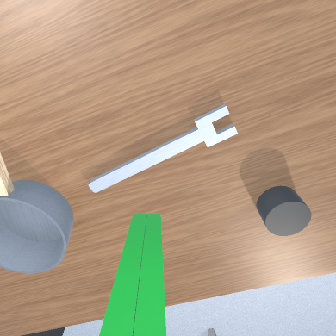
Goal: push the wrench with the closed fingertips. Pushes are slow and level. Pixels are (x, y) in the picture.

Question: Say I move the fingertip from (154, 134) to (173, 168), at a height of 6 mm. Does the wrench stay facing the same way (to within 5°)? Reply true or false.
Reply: false
